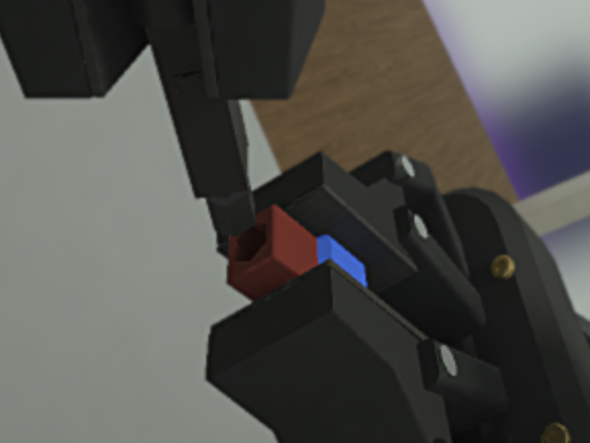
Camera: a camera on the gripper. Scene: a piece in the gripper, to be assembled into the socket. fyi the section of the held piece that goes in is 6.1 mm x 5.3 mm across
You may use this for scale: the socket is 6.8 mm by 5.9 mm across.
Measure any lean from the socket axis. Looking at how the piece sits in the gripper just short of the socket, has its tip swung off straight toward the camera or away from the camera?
Its tip has swung 20° away from the camera.

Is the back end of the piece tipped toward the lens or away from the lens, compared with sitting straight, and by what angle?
Toward the lens, 20°

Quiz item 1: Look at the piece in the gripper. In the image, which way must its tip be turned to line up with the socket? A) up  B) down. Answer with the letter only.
A

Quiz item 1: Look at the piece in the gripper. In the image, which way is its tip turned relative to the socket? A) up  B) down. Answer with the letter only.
B

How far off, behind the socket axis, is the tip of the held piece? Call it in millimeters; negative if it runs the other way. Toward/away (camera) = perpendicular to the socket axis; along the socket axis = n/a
-5.6

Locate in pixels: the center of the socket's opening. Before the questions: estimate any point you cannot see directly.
[250, 241]

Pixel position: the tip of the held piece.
[235, 219]

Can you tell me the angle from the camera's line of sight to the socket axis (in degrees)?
53 degrees

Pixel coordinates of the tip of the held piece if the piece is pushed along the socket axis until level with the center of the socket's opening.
[274, 249]
